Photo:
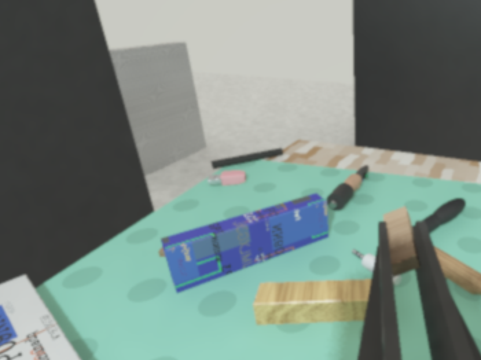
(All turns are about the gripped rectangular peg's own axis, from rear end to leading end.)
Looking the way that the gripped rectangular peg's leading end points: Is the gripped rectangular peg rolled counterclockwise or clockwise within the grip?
Counterclockwise
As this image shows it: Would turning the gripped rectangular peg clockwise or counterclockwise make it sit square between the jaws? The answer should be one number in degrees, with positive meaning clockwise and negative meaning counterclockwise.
+24
